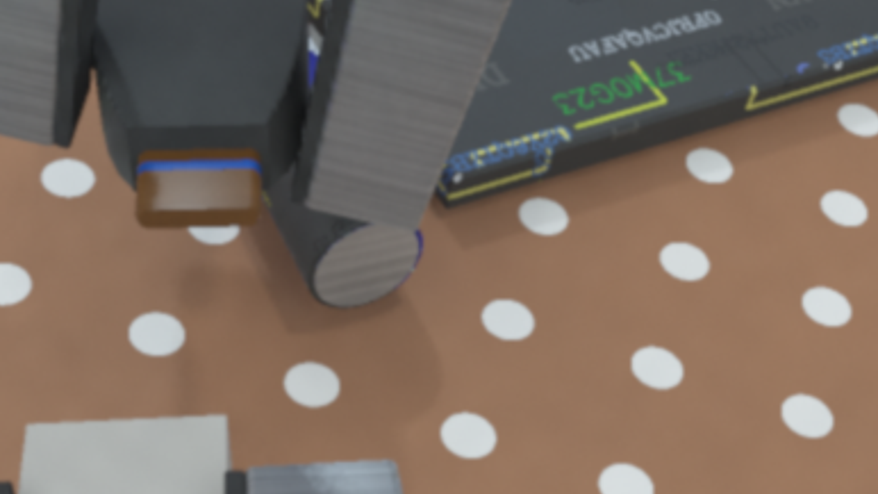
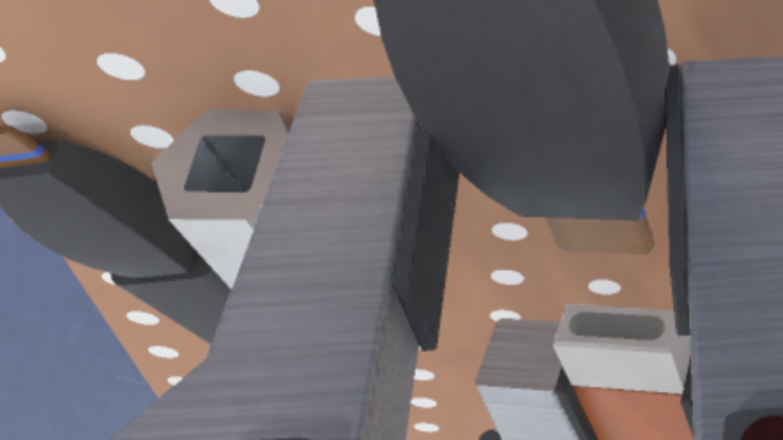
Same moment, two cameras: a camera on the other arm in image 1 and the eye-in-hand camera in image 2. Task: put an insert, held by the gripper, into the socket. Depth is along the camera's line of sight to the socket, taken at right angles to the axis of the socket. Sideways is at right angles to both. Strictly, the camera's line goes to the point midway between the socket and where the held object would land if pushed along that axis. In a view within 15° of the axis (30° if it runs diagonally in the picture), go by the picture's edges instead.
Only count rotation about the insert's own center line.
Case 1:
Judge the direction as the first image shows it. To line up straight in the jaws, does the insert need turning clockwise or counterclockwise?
clockwise
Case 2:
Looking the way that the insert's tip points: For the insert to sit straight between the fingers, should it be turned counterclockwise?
yes
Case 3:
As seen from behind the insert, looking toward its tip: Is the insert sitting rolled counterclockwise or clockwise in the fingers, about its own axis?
clockwise
